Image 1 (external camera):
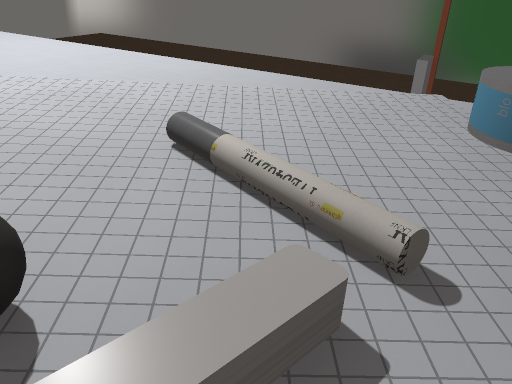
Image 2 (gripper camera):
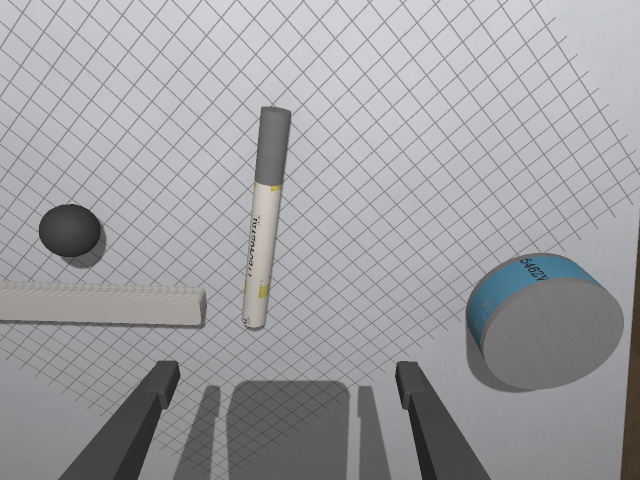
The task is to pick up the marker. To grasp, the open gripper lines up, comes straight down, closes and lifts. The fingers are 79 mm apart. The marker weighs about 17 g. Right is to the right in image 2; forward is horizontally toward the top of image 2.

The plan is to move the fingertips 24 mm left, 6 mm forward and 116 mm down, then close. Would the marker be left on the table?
No
